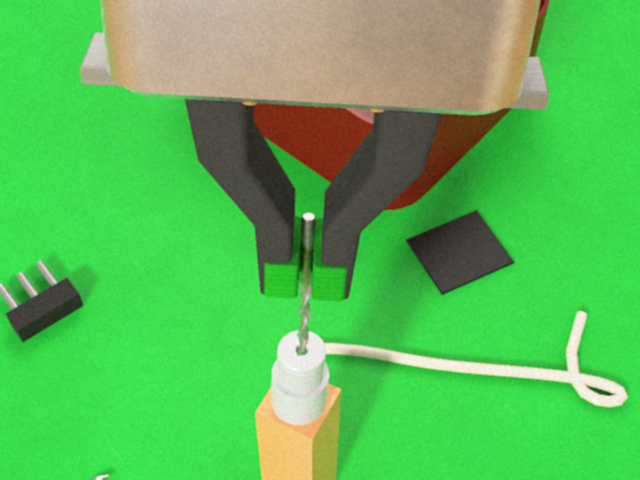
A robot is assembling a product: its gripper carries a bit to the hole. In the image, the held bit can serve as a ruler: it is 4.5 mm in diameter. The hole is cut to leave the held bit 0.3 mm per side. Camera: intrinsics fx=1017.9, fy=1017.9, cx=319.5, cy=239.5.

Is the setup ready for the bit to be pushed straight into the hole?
No. Swing the bit's rear end 11 degrees toward the viewer, pivoting on its leading end. Move the bit 6.8 mm away from the viewer. Then push it straight in.
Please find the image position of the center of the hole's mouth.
[301, 349]
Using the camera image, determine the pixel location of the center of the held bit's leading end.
[302, 353]
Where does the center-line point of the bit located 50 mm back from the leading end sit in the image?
[307, 248]
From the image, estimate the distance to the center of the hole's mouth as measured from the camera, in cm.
37.9 cm
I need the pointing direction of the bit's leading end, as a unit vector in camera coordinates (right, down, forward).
[-0.04, 0.76, 0.65]
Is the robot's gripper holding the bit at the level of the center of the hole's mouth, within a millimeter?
No
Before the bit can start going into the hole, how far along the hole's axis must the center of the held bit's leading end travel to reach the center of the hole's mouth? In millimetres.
8.4 mm
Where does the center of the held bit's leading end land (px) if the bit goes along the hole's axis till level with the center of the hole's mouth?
[301, 365]
